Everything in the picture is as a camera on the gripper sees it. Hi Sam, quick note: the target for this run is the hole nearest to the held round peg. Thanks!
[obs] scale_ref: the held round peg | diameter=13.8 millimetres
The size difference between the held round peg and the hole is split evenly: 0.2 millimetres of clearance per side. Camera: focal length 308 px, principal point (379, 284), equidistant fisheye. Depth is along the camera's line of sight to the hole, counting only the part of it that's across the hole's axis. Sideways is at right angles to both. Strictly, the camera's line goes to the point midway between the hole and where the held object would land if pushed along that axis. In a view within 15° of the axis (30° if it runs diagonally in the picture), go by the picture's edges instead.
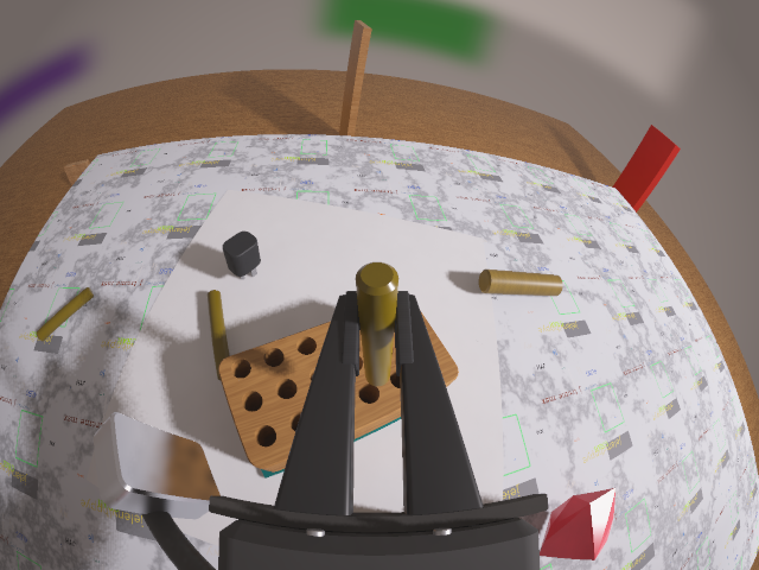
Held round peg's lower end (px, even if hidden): (377, 375)
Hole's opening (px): (369, 393)
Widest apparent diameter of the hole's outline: 21 px
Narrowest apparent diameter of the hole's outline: 20 px
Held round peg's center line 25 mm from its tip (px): (377, 357)
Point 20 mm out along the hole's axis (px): (373, 383)
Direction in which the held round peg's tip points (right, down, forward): [0.00, 0.61, 0.79]
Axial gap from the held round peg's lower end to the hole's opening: 34 mm
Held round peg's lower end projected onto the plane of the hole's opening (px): (369, 393)

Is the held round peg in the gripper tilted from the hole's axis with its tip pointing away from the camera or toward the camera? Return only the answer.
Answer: Away

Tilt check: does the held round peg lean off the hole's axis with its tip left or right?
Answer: Right

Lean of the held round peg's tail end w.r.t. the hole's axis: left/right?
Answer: Left
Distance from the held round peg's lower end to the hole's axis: 0 mm
